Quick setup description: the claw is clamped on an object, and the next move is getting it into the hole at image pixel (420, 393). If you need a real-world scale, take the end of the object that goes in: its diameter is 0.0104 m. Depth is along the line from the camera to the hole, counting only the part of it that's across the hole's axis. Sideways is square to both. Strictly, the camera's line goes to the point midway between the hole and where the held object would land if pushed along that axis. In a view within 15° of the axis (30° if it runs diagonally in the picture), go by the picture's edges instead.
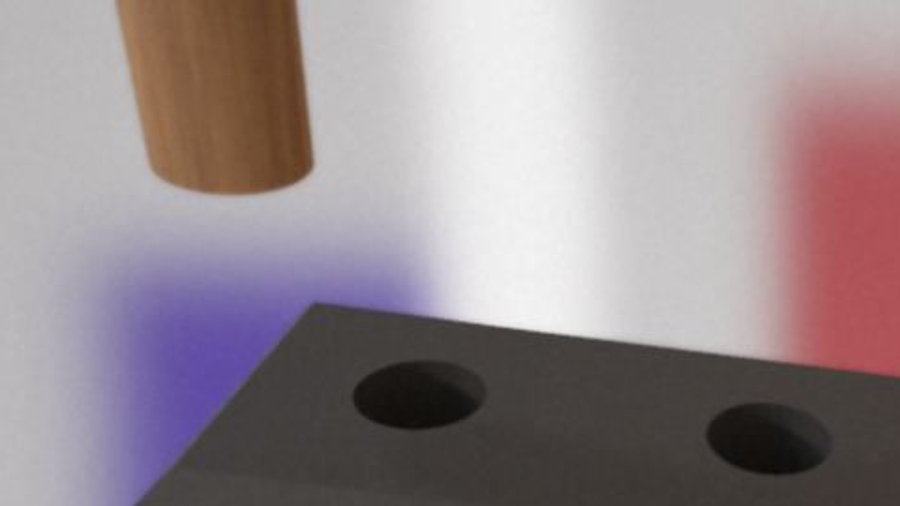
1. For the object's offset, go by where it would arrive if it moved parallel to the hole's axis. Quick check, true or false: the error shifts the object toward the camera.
True

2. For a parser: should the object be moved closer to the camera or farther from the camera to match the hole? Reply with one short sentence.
It should be moved farther from the camera.

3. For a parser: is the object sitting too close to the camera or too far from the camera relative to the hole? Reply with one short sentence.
It is too close to the camera.

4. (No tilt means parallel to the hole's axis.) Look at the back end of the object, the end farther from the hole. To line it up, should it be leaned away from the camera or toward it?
Away

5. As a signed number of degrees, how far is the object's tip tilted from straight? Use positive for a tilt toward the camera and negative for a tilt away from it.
-3°

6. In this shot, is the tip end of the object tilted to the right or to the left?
It's tilted to the left.

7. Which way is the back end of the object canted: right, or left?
It's canted right.

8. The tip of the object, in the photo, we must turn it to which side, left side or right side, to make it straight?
right

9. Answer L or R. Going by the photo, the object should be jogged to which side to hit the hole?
R

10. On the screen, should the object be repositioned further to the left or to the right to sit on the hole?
It should be repositioned further to the right.

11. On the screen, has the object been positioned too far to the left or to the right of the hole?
It has been positioned too far to the left.
